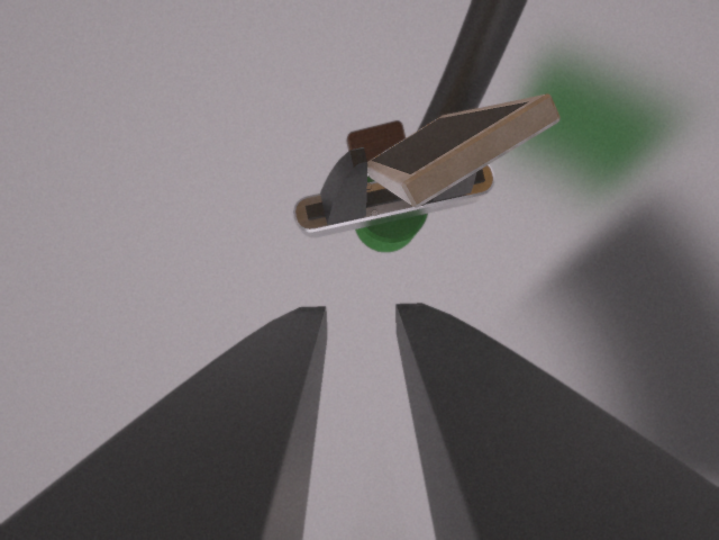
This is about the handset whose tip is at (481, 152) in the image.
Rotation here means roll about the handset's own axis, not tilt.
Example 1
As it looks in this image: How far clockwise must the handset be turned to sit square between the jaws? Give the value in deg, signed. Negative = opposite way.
19

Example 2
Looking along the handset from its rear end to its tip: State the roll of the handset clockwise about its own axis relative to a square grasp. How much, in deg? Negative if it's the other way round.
19

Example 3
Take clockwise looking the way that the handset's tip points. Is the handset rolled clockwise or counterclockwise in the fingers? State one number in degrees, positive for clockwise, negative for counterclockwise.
19

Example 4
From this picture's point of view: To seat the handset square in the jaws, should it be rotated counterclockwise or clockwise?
clockwise
